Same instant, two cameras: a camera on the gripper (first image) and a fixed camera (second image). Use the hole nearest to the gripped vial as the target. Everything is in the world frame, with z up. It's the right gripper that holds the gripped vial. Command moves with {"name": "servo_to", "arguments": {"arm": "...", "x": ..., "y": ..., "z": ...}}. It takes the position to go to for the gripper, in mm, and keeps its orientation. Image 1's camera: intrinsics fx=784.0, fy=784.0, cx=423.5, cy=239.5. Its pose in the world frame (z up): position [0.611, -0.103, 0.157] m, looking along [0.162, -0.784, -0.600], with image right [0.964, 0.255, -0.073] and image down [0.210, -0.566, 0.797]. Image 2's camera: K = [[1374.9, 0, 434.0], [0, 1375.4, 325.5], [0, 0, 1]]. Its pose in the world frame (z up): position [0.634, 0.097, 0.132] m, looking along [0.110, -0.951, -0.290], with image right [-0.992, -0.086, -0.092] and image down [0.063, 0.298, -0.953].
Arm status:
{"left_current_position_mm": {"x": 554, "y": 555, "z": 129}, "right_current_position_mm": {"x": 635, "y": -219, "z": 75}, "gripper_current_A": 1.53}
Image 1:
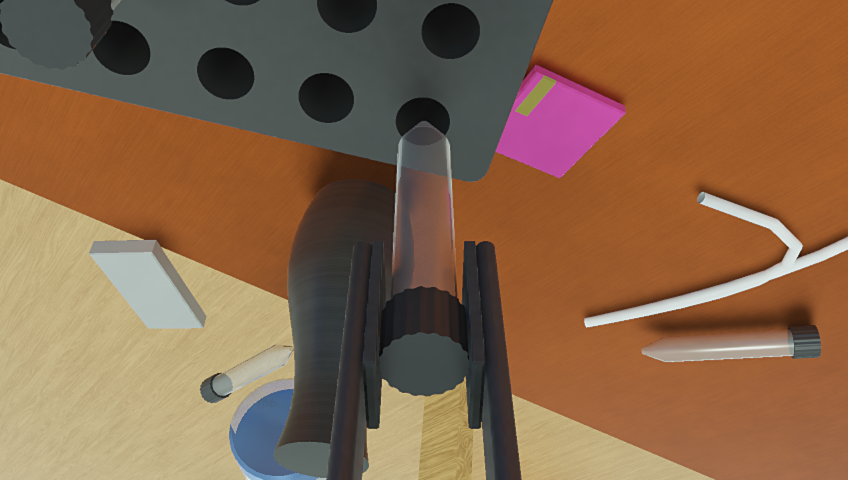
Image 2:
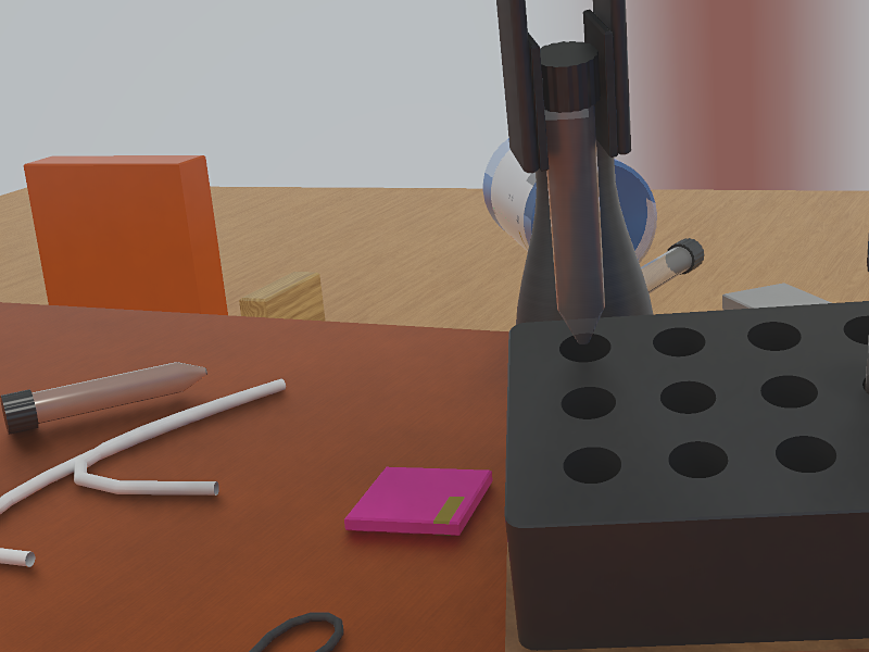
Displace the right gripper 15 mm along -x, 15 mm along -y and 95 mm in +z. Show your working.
Now at {"x": 635, "y": -219, "z": 75}
Move by {"x": -15, "y": -15, "z": 95}
x: 635 - 15 = 620
y: -219 - 15 = -234
z: 75 + 95 = 170
Answer: {"name": "servo_to", "arguments": {"arm": "right", "x": 620, "y": -234, "z": 170}}

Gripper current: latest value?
1.53 A

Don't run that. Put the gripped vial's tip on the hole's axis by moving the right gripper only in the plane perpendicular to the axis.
{"name": "servo_to", "arguments": {"arm": "right", "x": 635, "y": -219, "z": 75}}
